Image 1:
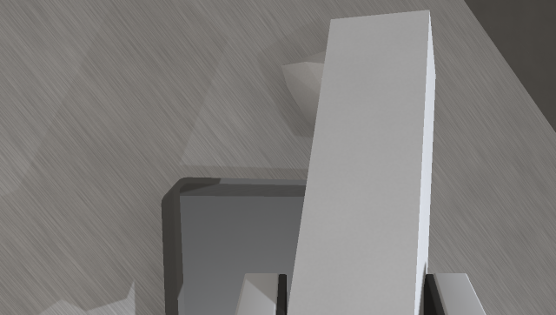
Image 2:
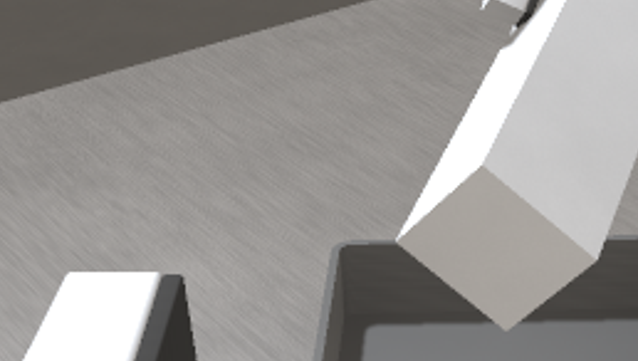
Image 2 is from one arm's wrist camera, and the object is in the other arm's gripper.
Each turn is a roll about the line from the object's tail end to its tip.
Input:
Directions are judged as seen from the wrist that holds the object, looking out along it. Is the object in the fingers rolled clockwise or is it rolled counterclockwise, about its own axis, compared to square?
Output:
Counterclockwise

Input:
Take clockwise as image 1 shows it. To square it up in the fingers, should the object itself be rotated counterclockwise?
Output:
No

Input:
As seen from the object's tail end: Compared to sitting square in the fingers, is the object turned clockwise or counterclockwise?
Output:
Counterclockwise
